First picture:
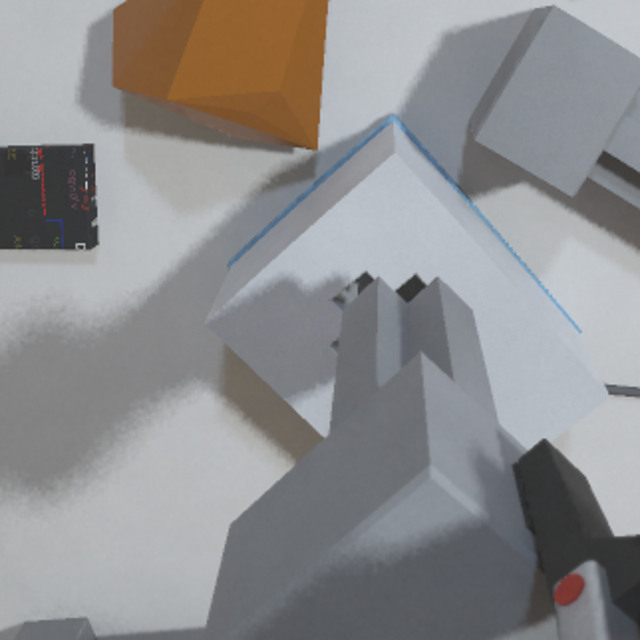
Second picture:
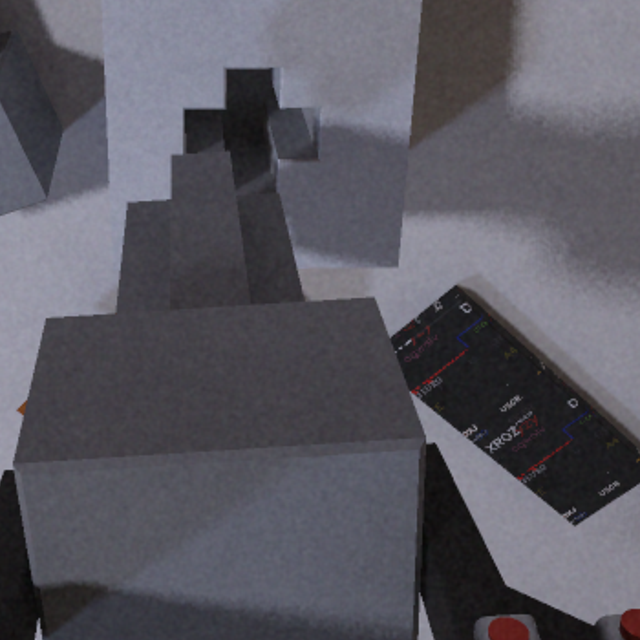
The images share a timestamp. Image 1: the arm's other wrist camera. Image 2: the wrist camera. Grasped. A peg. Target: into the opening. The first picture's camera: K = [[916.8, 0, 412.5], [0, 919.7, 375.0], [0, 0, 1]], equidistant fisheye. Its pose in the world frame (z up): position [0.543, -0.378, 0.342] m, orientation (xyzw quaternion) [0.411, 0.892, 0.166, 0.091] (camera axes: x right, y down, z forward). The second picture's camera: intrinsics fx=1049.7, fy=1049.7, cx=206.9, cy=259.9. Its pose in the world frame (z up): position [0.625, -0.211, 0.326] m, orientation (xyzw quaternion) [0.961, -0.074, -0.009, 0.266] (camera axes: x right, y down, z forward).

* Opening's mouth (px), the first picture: (387, 326)
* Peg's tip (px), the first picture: (407, 336)
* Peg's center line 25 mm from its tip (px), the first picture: (409, 376)
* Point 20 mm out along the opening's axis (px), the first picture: (387, 352)
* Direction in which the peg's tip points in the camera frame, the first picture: [-0.03, -0.43, 0.90]
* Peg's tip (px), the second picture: (205, 223)
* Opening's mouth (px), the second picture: (252, 134)
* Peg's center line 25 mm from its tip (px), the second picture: (207, 270)
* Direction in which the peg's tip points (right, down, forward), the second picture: [-0.03, -0.43, 0.90]
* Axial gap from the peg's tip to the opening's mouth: 42.6 mm
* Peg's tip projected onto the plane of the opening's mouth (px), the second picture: (201, 160)
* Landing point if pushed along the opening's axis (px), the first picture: (404, 283)
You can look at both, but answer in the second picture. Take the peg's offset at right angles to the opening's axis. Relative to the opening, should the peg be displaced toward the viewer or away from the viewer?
Toward the viewer
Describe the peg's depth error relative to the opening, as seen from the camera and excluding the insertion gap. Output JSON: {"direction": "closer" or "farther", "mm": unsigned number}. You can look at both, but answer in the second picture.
{"direction": "farther", "mm": 5.7}
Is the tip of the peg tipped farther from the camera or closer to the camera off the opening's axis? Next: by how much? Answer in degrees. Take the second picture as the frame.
0°
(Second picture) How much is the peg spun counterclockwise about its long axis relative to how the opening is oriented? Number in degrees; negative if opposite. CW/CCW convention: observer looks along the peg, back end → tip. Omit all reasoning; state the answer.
3
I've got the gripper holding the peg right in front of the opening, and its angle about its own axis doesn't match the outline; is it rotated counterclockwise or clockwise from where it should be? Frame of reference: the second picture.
It's rotated 3° counterclockwise from where it should be.
